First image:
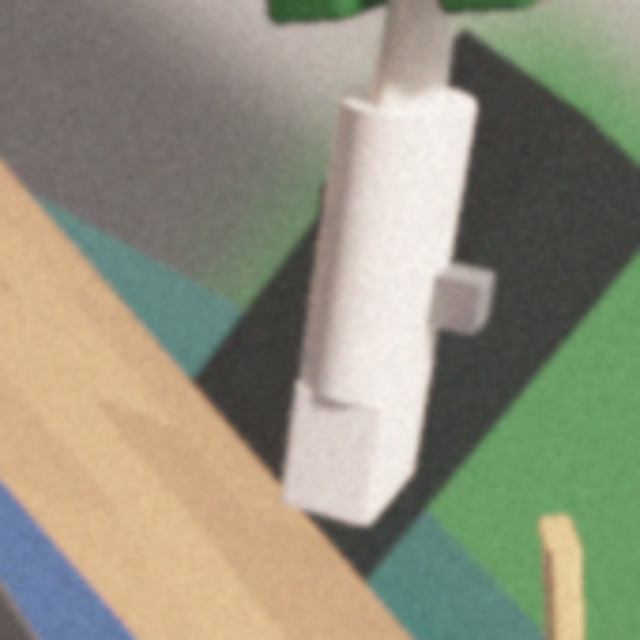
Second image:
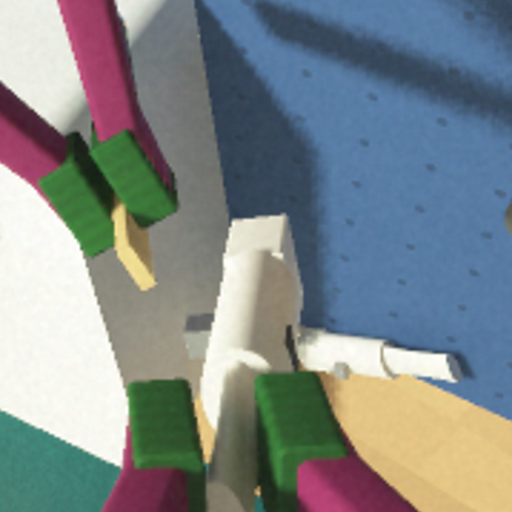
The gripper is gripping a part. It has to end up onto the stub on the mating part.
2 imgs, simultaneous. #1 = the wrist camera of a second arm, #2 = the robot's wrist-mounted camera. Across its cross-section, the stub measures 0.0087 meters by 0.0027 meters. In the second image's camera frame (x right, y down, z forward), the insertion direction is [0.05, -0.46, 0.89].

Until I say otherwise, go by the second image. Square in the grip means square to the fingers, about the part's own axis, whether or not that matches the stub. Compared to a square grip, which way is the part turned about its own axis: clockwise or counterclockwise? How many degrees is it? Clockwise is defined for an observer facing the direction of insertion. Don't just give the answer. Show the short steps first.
Across its leading end, its midline runs from [239, 259] to [295, 254]
Square in the fingers, that would run from [239, 255] to [296, 258]
So it's rolled about 10° counterclockwise
Answer: 10 deg counterclockwise
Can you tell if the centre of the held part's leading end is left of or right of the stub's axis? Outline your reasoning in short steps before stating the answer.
Leading end at [267, 257], stub at [136, 268]
Gap along the axis ≈ 3.1 mm
Pushed straight on, it lands at [264, 247]
Its miss has a component of 129.7 px right
Scale that way ≈ 6.16 px/mm
Offset = 129.7 / 6.16 = 21.1 mm
Answer: Right
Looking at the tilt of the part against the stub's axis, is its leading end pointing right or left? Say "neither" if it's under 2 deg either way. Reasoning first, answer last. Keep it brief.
Leading end at [267, 257]
50 mm back along its center line: [236, 459]
If it were straight, that would be at [332, 457]
The difference has a component of 94.3 px left
At about 8.17 px/mm, that's 94.3 / 8.17 = 11.5 mm
Its back end leans asin(11.5 / 50) = 13° that way, so its leading end points right
Answer: Right
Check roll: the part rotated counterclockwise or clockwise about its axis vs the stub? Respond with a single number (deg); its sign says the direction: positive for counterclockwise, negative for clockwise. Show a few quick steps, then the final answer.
Across its leading end, its midline runs from [239, 259] to [295, 254]
Matched to the stub, that would run from [242, 267] to [292, 247]
So it's rolled about 18° clockwise
Answer: -18
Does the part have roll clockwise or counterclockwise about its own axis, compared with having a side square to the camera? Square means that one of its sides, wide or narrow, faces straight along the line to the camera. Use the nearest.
Counterclockwise
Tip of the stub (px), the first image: [559, 533]
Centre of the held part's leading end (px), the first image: [347, 487]
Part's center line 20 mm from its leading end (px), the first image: [377, 294]
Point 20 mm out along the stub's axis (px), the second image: [144, 335]
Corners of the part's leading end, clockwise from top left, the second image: [231, 219], [287, 213], [303, 293], [248, 298]
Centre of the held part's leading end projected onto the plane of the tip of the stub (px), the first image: [349, 516]
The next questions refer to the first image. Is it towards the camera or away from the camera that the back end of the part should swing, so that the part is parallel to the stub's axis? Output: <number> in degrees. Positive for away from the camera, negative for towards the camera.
5
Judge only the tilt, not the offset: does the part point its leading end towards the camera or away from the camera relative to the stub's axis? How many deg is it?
5 deg away
